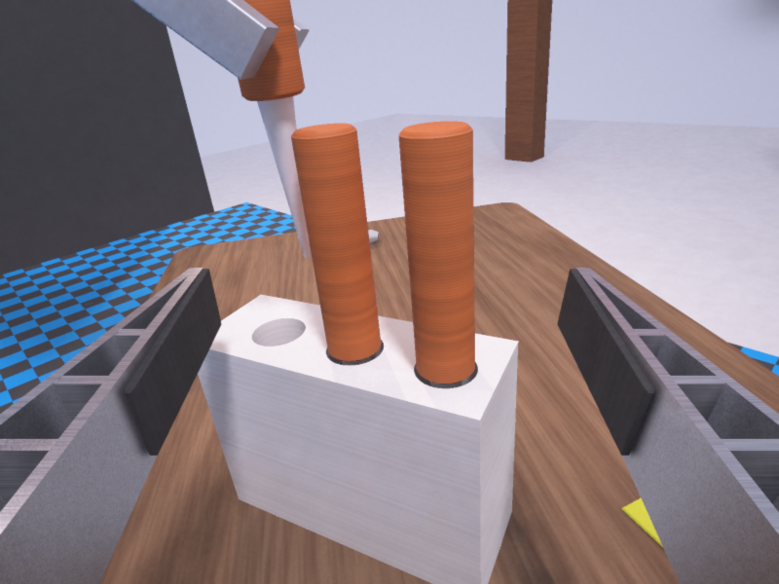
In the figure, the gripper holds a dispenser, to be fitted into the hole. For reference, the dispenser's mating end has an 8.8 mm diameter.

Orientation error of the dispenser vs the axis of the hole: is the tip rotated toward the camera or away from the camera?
Away
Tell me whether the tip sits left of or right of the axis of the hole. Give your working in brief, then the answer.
Tip at [307, 256], hole at [278, 331]
Gap along the axis ≈ 24.1 mm
Pushed straight in, it lands at [320, 328]
Its miss has a component of 41.1 px right
Scale that way ≈ 3.32 px/mm
Offset = 41.1 / 3.32 = 12.4 mm
=> Right
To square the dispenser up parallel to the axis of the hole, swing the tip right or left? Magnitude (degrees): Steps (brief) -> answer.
Tip at [307, 256]
50 mm back along its center line: [268, 63]
If it were straight, that would be at [272, 62]
The difference has a component of 5.4 px left
At about 4.32 px/mm, that's 5.4 / 4.32 = 1.2 mm
Its rear end leans asin(1.2 / 50) = 1° that way, so its tip points right
=> Left, 1°
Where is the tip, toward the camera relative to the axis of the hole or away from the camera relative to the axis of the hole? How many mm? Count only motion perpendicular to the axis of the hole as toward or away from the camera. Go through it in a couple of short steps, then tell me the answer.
Tip at [307, 256], hole at [278, 331]
Gap along the axis ≈ 24.1 mm
Pushed straight in, it lands at [320, 328]
Its miss has a component of 5.4 px toward the camera
Scale that way ≈ 1.61 px/mm
Offset = 5.4 / 1.61 = 3.4 mm
=> Toward, 3.4 mm
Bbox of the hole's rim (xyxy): [251, 318, 305, 346]
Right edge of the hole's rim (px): [305, 326]
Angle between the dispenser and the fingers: 49°
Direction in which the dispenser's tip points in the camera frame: [0.10, 0.86, 0.51]
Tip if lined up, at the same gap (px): [262, 259]
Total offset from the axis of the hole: 12.8 mm
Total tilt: 4°
